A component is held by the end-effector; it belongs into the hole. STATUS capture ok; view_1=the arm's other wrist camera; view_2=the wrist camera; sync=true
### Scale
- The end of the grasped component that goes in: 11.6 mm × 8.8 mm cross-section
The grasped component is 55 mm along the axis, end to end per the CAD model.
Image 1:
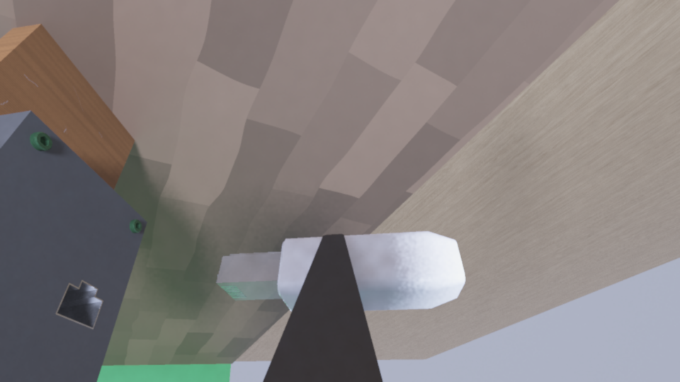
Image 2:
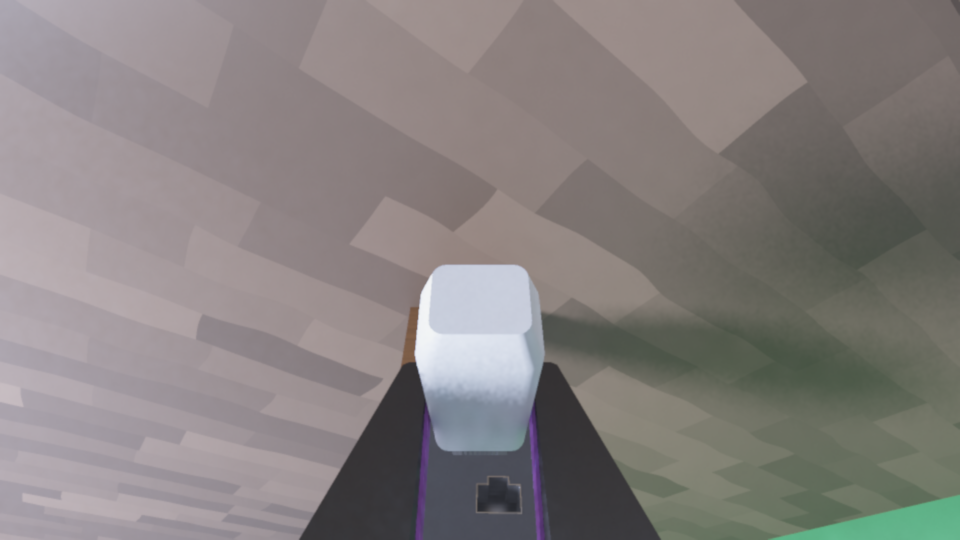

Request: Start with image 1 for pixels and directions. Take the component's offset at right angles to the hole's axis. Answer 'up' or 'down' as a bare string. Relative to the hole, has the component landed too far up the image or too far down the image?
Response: up
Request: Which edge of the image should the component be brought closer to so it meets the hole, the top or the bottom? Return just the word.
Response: bottom
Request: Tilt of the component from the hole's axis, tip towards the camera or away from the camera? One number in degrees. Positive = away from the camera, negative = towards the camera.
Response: +4
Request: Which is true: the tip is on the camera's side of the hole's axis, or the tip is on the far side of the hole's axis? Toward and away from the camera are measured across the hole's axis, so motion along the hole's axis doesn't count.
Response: Camera's side
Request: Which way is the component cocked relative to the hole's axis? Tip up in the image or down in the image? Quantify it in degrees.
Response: Up, 6°
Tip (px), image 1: [228, 279]
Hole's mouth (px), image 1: [81, 306]
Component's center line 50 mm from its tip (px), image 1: [434, 270]
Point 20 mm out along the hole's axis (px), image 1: [156, 294]
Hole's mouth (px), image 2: [498, 498]
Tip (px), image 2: [479, 439]
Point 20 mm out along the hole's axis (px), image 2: [501, 470]
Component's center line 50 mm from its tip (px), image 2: [479, 318]
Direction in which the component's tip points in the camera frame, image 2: [0.00, 0.62, 0.79]
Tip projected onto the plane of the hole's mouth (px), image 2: [478, 504]
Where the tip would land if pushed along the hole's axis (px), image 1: [61, 305]
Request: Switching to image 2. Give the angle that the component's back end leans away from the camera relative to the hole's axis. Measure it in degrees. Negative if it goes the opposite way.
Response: -7
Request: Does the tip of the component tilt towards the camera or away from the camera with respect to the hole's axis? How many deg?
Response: Away, 7°
